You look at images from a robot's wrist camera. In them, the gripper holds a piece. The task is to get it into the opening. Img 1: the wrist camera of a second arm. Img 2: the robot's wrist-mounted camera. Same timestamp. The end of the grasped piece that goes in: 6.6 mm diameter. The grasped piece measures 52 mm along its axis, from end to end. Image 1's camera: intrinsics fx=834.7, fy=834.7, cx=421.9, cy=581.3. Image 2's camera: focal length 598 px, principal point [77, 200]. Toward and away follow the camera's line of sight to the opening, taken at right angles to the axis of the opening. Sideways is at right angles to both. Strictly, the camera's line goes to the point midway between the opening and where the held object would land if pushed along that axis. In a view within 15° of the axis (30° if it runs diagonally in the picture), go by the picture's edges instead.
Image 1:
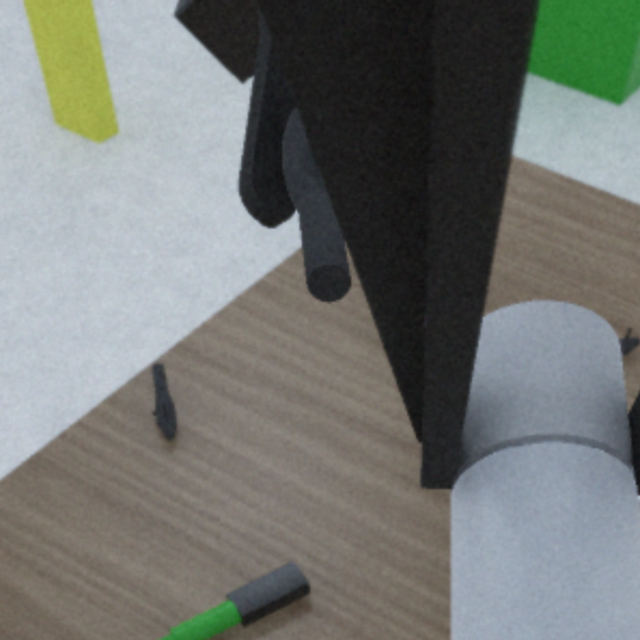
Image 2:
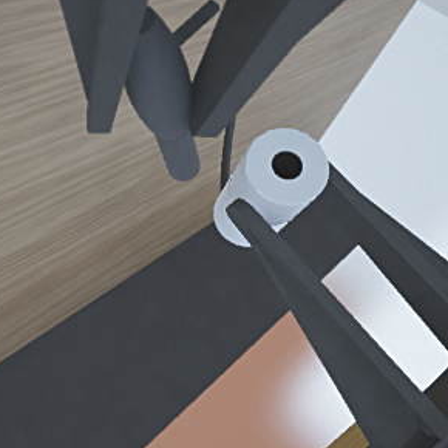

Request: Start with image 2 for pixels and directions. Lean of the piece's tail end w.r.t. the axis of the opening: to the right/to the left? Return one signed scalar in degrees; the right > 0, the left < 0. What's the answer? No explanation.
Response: -12.4
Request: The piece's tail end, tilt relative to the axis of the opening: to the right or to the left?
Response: Left
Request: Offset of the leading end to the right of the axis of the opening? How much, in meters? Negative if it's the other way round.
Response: -0.0191
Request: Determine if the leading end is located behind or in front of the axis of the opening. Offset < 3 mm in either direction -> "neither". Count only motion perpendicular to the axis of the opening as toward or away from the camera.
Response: In front
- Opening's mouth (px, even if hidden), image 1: [535, 360]
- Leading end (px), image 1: [329, 283]
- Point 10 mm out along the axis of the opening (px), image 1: [531, 299]
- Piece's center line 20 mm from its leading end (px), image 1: [318, 210]
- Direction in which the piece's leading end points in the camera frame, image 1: [0.15, 0.80, -0.58]
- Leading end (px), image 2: [184, 167]
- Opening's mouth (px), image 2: [287, 165]
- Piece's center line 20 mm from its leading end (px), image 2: [171, 125]
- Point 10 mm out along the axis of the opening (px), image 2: [299, 149]
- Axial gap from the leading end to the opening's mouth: 0.0232 m
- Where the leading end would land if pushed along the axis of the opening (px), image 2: [172, 200]
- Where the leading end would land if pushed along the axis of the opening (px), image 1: [317, 411]
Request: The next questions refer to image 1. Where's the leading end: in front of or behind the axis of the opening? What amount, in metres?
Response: Behind, 0.0111 m
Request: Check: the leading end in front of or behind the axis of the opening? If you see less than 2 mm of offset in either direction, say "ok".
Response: Behind
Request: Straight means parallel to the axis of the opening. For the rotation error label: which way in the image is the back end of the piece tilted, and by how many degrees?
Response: Left, 9.5°
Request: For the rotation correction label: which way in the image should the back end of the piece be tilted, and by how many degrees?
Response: Right, 9.5°
